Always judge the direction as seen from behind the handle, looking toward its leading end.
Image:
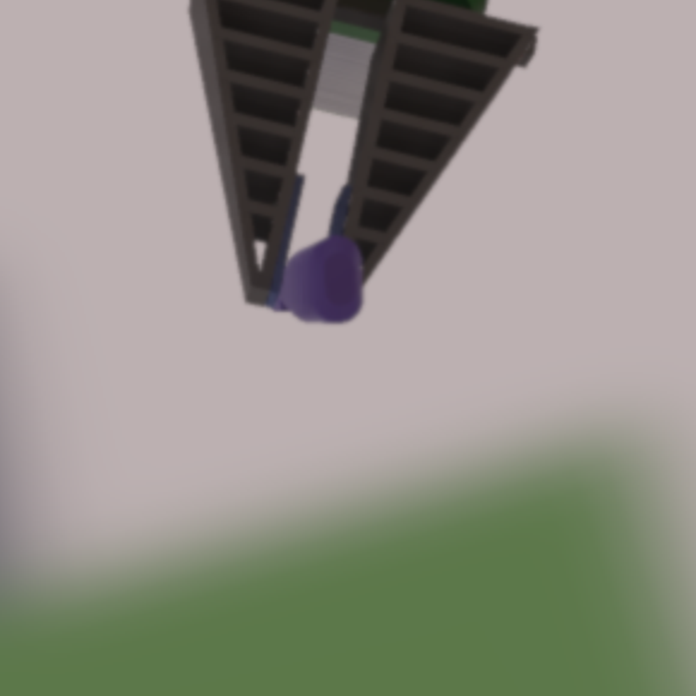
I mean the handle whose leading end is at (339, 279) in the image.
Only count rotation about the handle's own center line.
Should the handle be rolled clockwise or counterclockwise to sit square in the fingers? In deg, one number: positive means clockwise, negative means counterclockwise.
-17
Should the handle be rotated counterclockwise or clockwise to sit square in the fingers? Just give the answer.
Counterclockwise
